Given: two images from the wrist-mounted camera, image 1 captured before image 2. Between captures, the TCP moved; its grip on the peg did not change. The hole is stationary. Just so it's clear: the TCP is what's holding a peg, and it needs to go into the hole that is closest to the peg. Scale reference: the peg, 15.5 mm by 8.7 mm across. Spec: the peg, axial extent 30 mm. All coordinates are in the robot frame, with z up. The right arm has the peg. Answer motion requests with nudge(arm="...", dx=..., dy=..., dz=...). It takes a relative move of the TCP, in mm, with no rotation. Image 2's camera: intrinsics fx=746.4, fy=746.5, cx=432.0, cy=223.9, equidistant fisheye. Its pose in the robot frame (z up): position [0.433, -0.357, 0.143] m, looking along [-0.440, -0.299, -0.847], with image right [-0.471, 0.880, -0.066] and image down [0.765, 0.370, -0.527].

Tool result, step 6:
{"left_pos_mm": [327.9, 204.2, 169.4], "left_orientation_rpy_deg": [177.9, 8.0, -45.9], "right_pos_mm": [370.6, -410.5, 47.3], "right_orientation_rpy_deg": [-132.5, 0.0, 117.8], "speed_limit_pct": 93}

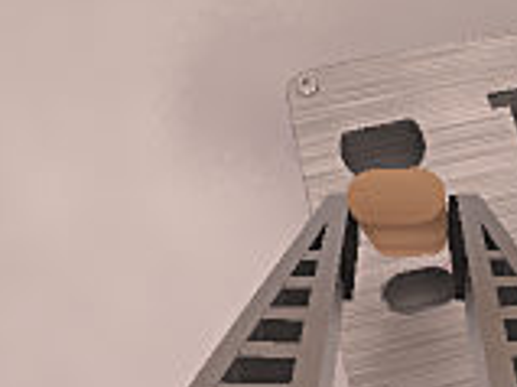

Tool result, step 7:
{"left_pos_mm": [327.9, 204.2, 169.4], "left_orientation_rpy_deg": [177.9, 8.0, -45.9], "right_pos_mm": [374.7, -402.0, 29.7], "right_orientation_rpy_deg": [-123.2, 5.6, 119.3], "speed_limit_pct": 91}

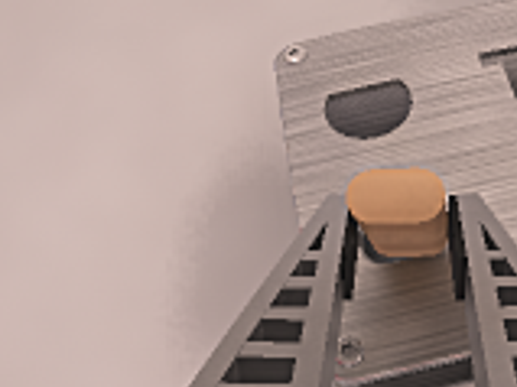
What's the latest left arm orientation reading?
[177.9, 8.0, -45.9]
